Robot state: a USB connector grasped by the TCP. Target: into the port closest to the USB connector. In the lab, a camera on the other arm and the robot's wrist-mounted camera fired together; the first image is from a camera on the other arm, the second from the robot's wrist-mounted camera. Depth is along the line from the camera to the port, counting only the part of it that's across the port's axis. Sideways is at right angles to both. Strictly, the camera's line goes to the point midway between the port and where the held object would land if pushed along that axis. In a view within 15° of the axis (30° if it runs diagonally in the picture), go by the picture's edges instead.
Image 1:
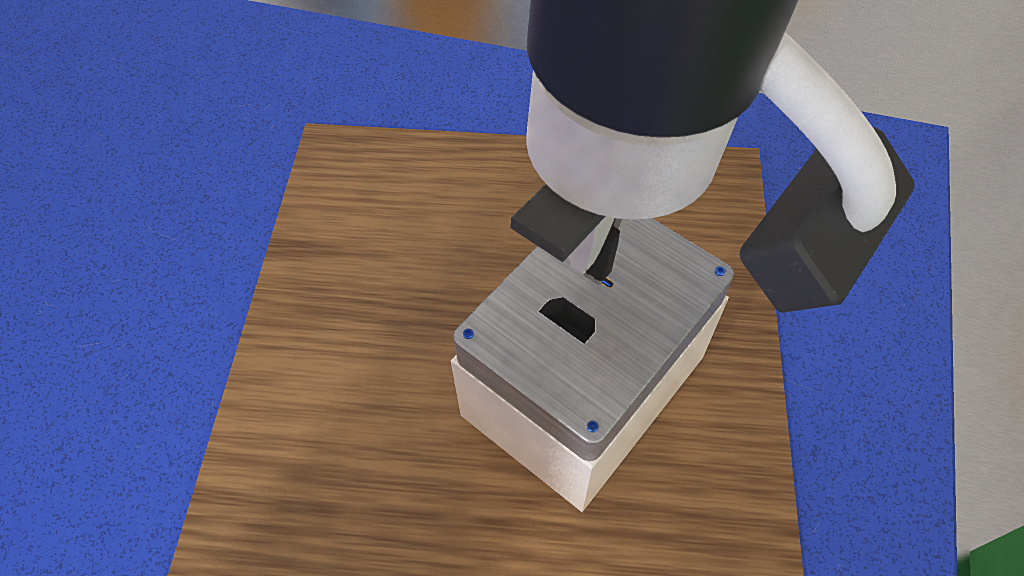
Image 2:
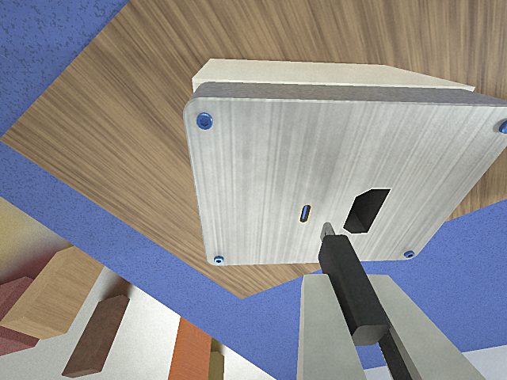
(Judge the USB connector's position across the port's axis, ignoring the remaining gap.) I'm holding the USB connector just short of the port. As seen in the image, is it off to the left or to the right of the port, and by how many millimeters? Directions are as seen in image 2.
To the right, 4.3 mm

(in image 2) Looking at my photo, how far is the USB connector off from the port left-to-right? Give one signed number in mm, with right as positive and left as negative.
+4.3 mm

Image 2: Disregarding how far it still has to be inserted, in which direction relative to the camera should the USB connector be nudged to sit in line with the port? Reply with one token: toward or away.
toward

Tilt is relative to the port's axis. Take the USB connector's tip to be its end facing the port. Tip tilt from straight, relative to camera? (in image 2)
2.2° away from the camera.
